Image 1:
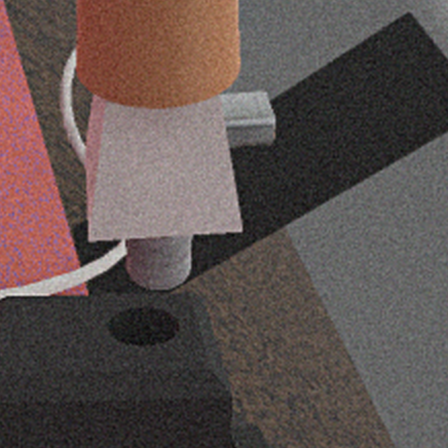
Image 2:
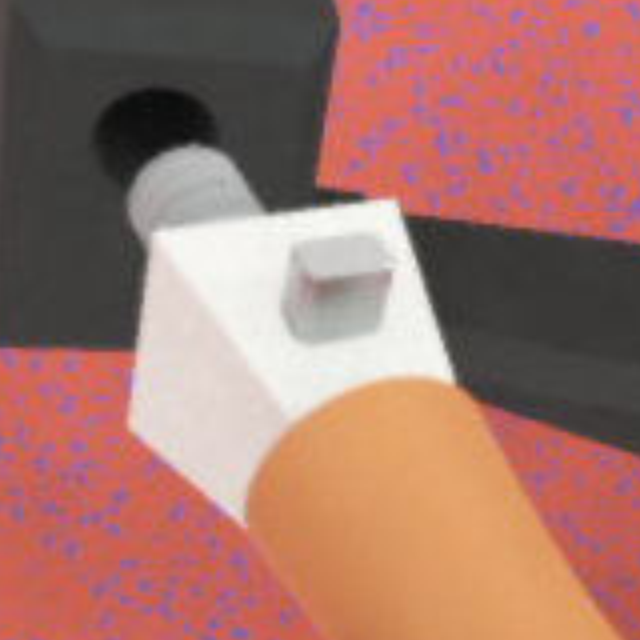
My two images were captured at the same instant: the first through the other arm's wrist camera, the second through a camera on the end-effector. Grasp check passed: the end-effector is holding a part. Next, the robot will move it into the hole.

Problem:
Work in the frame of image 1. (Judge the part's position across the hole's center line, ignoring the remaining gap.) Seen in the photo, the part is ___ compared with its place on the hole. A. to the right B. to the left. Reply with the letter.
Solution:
A
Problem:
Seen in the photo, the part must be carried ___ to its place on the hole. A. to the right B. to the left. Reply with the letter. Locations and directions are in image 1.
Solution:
B
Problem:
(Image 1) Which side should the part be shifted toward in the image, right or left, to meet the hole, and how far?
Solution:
Left, 1.7 mm
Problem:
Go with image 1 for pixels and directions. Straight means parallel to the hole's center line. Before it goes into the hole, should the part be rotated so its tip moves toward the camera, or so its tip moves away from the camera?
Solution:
It should be rotated so its tip moves toward the camera.
